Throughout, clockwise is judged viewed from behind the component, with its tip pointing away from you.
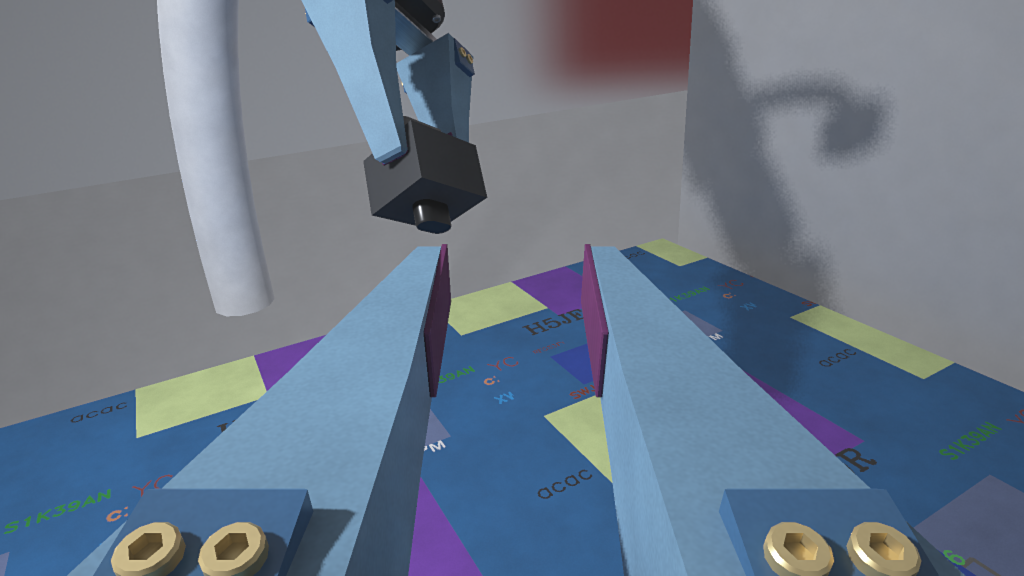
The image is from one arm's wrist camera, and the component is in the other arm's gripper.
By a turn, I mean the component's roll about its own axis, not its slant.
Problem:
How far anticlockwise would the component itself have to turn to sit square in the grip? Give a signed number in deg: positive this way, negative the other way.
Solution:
15
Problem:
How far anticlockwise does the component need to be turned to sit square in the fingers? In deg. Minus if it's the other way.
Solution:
15
